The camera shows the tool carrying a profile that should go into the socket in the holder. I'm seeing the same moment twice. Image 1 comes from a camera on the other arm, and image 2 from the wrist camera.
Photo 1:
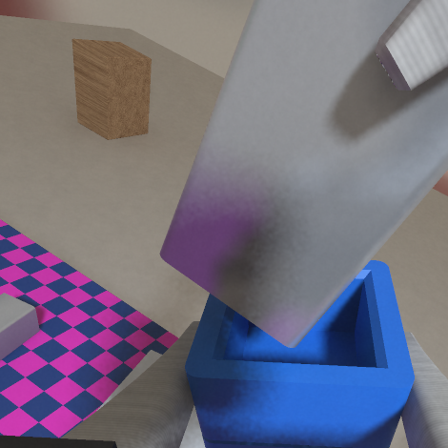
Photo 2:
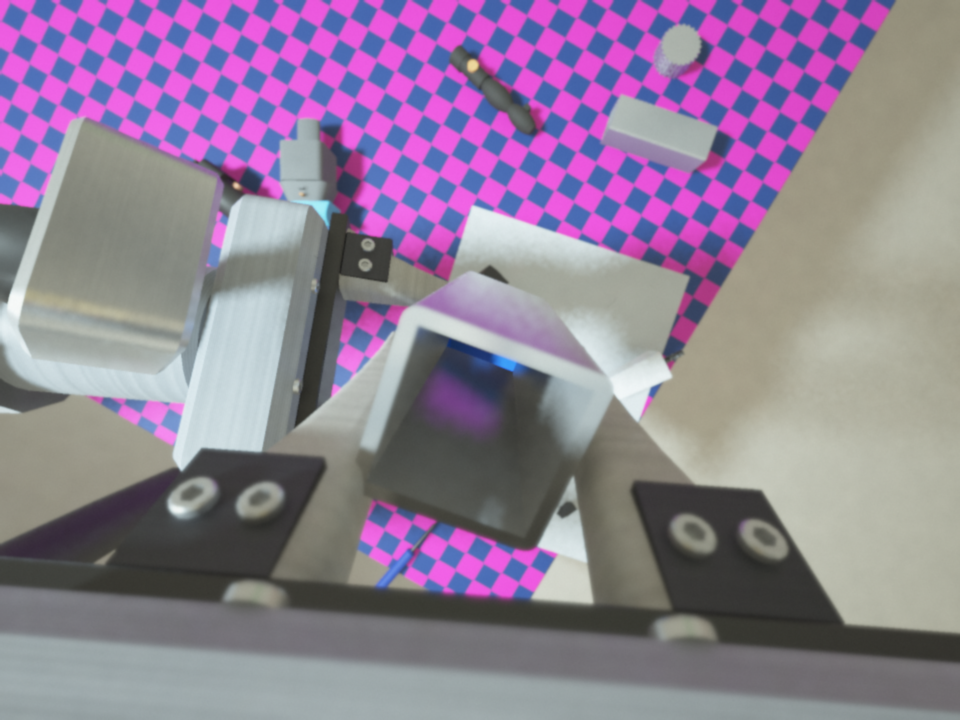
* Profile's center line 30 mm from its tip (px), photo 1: [339, 135]
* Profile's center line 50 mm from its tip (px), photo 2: [486, 366]
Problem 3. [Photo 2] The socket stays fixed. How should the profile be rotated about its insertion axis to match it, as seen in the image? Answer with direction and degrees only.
counterclockwise 16.9 degrees
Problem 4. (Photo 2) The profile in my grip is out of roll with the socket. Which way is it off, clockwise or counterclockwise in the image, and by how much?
Clockwise, by 16.9°.
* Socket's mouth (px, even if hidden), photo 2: [486, 359]
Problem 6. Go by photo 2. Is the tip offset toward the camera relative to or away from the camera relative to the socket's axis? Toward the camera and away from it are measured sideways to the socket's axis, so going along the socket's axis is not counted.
Away
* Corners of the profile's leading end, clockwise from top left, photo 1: [154, 254], [228, 204], [331, 279], [293, 352]
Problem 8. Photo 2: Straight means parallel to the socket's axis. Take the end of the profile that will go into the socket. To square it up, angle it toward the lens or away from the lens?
Toward the lens
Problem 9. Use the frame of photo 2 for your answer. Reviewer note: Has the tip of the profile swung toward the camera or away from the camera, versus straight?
The tip has swung 28.6° away from the camera.
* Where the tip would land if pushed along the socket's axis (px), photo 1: [259, 302]
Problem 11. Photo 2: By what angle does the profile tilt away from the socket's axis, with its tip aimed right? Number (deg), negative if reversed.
0.8
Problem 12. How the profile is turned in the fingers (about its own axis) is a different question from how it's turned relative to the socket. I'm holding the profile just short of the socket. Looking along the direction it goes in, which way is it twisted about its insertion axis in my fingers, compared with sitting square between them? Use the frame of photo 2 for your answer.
Clockwise
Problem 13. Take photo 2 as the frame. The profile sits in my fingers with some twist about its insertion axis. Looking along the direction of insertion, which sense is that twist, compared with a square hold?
Clockwise
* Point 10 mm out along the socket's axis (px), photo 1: [304, 270]
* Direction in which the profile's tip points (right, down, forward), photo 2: [0.06, -0.27, 0.96]
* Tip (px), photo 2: [492, 326]
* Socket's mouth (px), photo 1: [302, 308]
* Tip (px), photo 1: [257, 269]
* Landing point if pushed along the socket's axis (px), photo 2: [491, 333]
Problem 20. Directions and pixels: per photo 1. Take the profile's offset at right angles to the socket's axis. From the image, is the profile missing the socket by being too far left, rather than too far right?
Yes
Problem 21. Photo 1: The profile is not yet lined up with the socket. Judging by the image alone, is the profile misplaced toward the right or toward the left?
Toward the left
